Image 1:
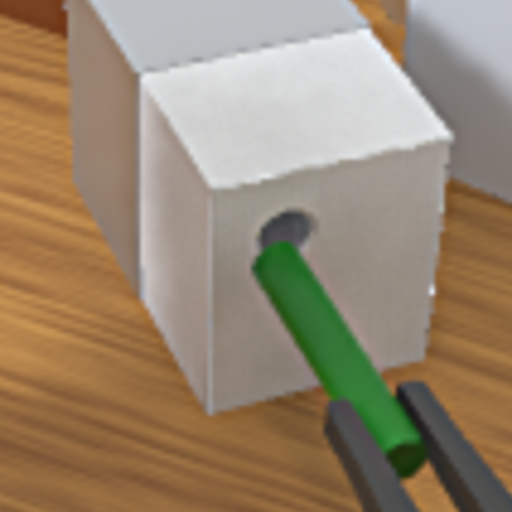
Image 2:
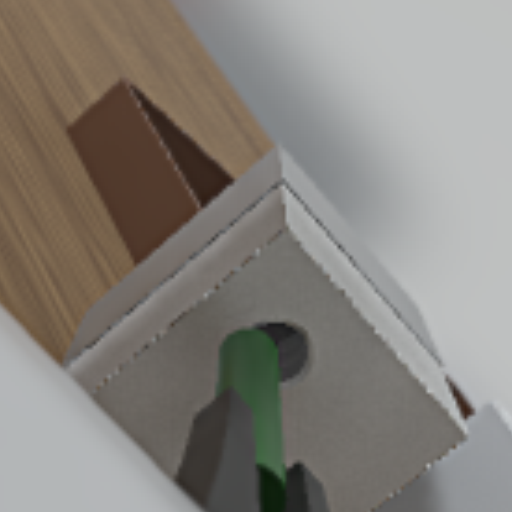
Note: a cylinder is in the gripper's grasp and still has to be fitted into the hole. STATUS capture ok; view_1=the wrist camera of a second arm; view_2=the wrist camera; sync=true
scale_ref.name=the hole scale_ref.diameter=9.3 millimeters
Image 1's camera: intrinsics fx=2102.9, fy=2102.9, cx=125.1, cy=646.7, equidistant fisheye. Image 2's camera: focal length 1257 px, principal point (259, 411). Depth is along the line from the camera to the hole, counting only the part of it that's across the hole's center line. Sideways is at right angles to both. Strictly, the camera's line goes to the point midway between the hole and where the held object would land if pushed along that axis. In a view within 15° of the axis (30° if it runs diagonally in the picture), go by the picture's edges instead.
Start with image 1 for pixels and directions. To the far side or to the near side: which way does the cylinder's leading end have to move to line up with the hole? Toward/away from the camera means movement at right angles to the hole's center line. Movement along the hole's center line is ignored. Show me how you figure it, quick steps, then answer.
Image 1: leading end at (276, 263), hole at (287, 236)
Image 2: leading end at (248, 356), hole at (276, 354)
Let g be the gap along the axis, d the offset away from image 1's camera, and s the offset to the right in image 1
s ≈ -3.9 mm
In image 1 it looks 2.6 mm out along the axis: 0.72 g + 0.7 d + 0.01 s = 2.6
In image 2 it looks 0.1 mm out along the axis: 0.31 g + 0.86 d + 0.41 s = 0.1
Solving: g = 2.7 mm, d = 1.0 mm
Answer: Near side
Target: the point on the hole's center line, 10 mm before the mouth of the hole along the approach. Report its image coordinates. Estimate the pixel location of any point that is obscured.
(311, 273)
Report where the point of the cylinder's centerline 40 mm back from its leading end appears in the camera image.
(378, 425)
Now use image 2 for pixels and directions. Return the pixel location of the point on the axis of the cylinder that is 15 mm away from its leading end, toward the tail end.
(247, 392)
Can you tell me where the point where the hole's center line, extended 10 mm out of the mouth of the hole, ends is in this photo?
(277, 377)
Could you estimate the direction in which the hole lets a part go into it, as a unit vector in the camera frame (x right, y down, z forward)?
[0.00, -0.35, 0.94]
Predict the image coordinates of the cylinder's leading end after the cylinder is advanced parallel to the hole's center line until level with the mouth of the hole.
(248, 351)
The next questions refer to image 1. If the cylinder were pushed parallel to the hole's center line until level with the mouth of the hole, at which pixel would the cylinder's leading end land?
(269, 252)
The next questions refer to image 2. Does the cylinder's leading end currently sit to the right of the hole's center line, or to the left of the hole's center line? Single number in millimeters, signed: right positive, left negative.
-4.0
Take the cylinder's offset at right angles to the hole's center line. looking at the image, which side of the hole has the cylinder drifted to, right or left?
left
